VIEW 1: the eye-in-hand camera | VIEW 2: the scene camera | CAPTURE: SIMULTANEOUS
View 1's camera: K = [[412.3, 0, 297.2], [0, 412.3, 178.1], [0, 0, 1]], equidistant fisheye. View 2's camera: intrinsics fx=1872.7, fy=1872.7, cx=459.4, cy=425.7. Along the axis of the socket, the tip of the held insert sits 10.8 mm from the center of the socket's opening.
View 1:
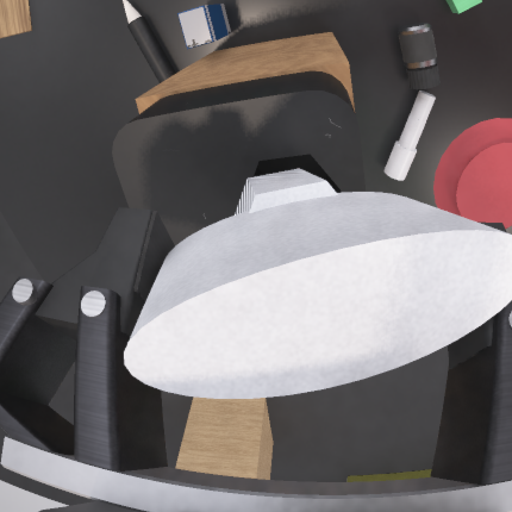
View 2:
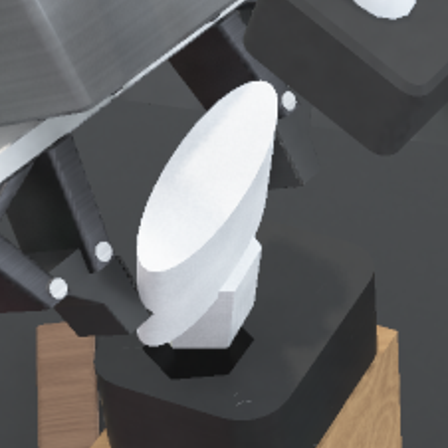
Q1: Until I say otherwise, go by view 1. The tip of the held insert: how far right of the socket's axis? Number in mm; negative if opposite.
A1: -2.4
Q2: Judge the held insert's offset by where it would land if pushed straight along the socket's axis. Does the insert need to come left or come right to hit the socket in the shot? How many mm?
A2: Right, 2.4 mm
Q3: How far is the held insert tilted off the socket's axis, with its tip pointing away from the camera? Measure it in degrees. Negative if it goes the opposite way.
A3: 20
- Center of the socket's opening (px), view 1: [291, 197]
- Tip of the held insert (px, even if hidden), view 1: [280, 216]
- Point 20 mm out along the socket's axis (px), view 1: [288, 233]
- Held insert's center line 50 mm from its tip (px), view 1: [323, 277]
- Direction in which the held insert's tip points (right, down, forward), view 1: [-0.17, -0.10, 0.98]
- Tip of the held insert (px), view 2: [198, 307]
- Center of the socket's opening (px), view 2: [198, 343]
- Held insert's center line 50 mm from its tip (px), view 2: [206, 209]
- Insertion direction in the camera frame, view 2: [0.00, 0.70, 0.71]
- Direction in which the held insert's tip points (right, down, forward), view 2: [-0.16, 0.41, 0.90]
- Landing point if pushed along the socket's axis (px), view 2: [202, 337]
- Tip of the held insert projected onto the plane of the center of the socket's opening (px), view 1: [283, 198]
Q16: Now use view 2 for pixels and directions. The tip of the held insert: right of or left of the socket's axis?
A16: Right
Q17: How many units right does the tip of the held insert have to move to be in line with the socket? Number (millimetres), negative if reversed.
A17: -1.3
